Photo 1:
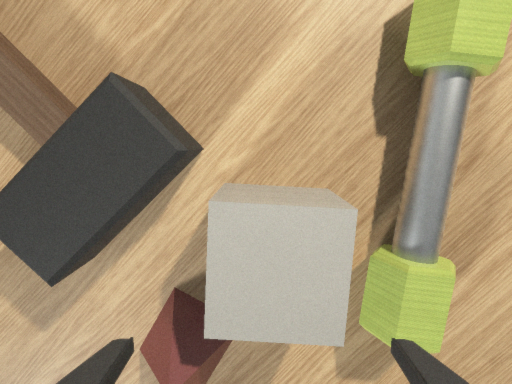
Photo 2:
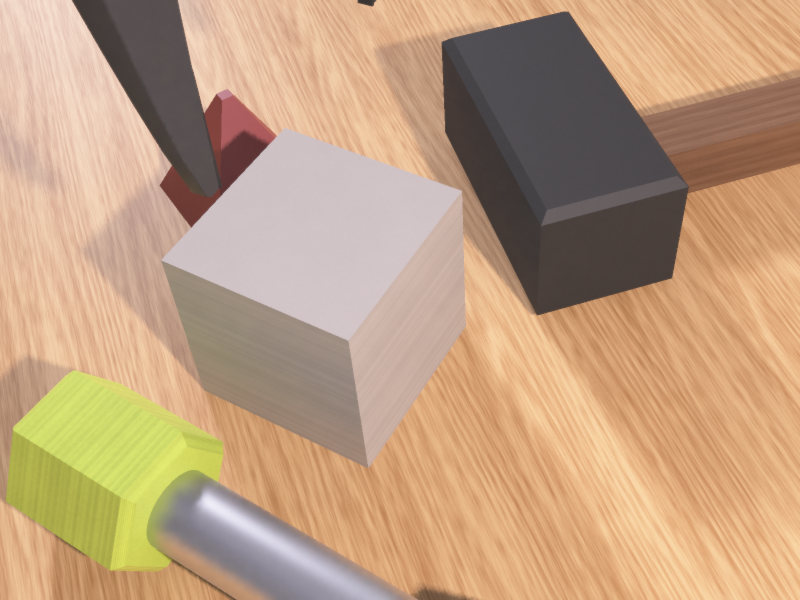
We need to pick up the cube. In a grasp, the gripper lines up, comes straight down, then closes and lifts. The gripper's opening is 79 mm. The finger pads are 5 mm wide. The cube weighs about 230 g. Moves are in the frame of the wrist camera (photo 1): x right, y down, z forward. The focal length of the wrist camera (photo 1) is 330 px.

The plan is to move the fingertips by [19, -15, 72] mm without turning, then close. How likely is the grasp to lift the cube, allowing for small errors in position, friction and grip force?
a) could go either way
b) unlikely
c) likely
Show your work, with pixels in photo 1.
Open fingertips: [221, 252] and [371, 252]
Their height above the table: 32 mm
Way in: a finger hits the cube at [211, 280].
Answer: b

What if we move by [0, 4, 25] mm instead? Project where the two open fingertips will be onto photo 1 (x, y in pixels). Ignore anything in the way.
[158, 325] and [363, 326]

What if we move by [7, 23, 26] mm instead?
[175, 371] and [379, 372]

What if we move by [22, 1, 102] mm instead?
[230, 269] and [358, 269]

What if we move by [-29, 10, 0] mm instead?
[39, 375] and [295, 376]

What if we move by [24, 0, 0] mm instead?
[210, 344] and [467, 344]

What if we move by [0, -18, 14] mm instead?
[148, 274] and [374, 273]

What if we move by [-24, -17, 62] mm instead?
[131, 253] and [290, 252]
